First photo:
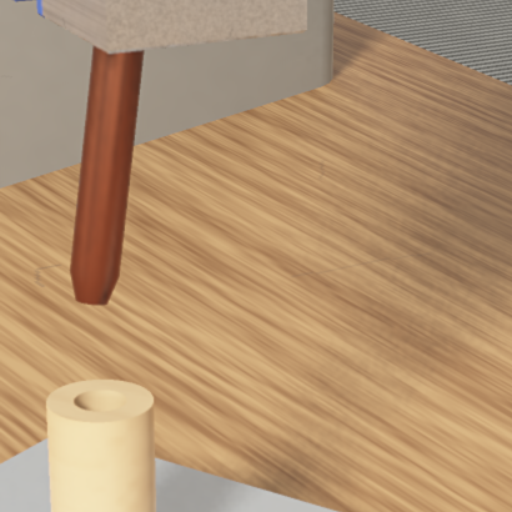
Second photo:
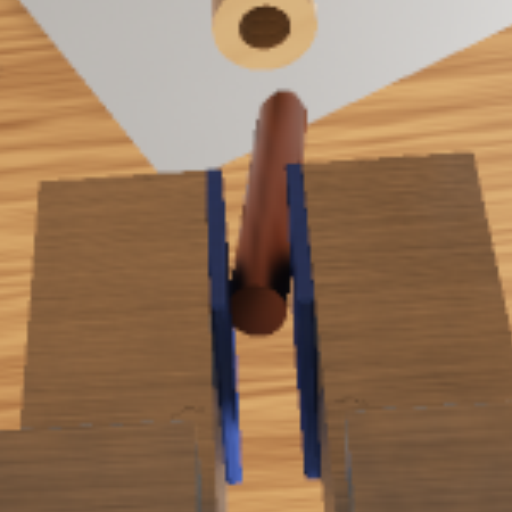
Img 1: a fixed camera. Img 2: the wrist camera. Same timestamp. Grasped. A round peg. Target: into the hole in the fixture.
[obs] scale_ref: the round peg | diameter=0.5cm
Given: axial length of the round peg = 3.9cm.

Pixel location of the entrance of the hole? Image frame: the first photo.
(100, 400)
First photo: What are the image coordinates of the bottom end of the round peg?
(91, 301)
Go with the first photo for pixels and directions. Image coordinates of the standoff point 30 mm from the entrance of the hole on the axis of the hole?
(90, 125)
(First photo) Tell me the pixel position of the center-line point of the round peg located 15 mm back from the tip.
(107, 156)
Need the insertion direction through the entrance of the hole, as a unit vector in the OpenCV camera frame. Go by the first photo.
[-0.08, 0.90, 0.42]
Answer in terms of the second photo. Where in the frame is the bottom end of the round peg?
(284, 104)
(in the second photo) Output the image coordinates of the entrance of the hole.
(264, 27)
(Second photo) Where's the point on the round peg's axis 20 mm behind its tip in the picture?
(271, 200)
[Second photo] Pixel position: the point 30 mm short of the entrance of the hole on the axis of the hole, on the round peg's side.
(278, 211)
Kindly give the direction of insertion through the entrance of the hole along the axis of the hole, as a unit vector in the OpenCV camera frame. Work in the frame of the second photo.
[0.03, -0.68, 0.73]
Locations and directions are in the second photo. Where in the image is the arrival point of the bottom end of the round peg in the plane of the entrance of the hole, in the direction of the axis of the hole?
(278, 36)
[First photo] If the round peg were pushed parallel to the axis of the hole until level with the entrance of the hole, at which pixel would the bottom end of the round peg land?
(95, 407)
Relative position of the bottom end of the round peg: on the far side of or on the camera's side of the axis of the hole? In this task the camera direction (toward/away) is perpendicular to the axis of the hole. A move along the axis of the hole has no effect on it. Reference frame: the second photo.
Far side
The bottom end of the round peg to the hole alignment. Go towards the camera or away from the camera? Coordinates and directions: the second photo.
Towards
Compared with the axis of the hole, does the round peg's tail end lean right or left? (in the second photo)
Left
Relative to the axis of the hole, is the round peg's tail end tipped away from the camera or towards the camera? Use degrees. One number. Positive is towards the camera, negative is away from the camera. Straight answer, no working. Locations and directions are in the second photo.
11
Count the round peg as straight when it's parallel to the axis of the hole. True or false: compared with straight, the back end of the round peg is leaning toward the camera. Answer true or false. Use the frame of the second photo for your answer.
true
